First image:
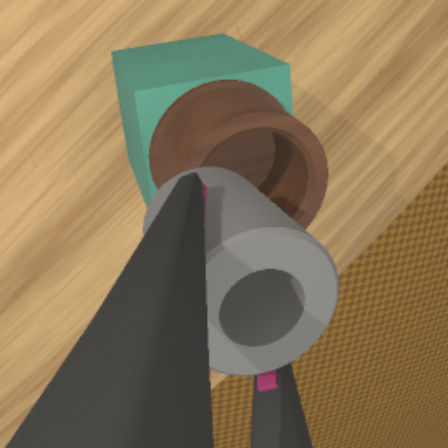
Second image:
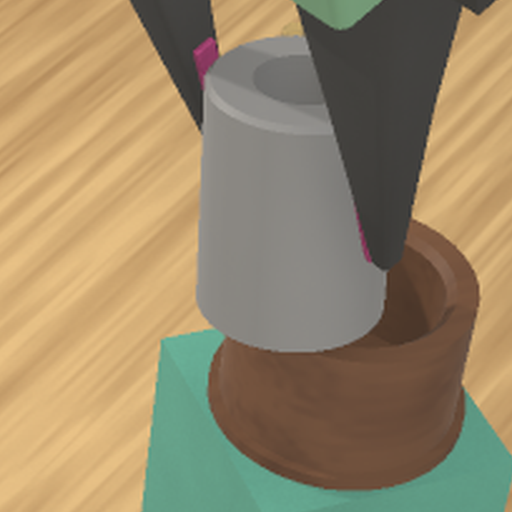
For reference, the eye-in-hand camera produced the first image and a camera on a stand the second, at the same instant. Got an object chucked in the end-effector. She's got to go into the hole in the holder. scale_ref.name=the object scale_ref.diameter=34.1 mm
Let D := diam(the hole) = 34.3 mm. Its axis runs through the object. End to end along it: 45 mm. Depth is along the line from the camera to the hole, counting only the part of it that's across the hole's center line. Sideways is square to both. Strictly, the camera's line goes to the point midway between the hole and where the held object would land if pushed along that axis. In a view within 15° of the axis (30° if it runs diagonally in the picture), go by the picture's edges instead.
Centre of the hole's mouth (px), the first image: (256, 190)
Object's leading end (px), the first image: (205, 226)
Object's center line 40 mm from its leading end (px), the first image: (254, 296)
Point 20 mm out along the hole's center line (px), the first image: (284, 223)
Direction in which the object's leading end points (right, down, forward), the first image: [-0.29, -0.13, 0.95]
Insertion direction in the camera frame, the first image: [-0.32, -0.26, 0.91]
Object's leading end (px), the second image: (289, 298)
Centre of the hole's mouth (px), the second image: (357, 280)
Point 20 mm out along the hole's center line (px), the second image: (372, 196)
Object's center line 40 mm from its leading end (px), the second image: (302, 107)
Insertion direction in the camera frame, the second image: [-0.07, 0.76, 0.65]
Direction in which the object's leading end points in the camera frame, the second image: [-0.01, 0.83, 0.56]
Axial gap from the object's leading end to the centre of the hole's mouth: 3.9 mm
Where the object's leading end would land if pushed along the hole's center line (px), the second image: (287, 314)
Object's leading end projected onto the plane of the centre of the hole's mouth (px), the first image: (201, 220)

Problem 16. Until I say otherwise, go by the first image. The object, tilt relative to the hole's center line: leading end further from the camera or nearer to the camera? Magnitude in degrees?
Further, 7°

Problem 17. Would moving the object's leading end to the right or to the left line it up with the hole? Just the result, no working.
Right

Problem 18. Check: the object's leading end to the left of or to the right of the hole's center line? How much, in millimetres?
Left, 17.2 mm
